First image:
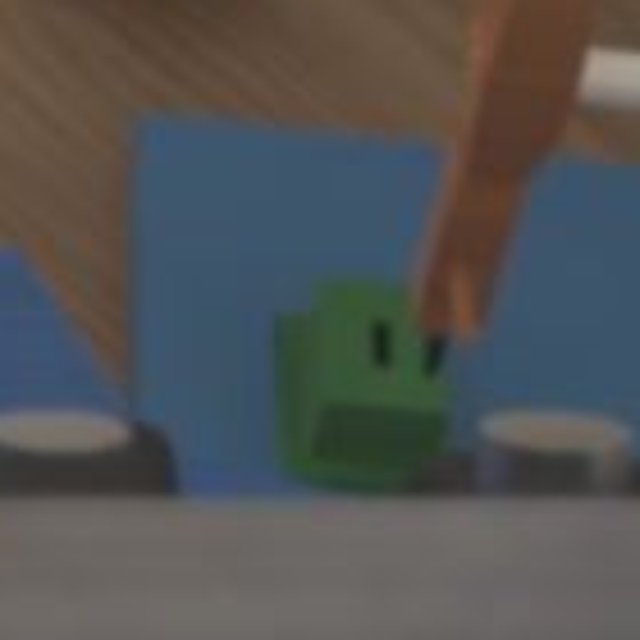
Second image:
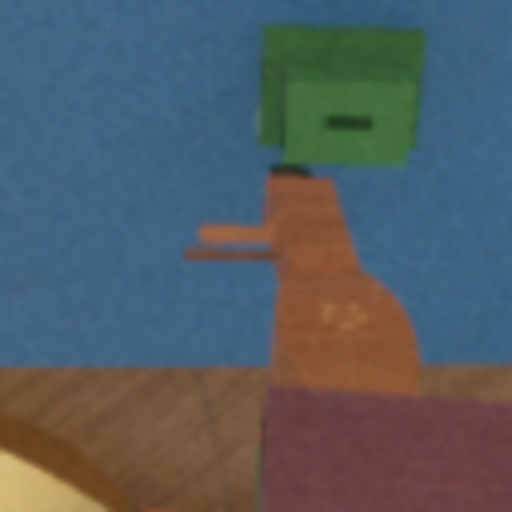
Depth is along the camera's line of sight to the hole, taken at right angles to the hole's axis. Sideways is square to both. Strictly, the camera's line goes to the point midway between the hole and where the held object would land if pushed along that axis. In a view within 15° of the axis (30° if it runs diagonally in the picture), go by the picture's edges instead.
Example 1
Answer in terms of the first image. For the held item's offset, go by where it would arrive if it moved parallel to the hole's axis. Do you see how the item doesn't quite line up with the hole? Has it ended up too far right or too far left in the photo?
It's ended up too far right.

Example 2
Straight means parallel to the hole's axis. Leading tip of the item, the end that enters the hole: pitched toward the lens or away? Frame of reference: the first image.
Toward the lens

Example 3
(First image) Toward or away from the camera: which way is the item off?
Toward the camera

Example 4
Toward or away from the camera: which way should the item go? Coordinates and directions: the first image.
Away from the camera
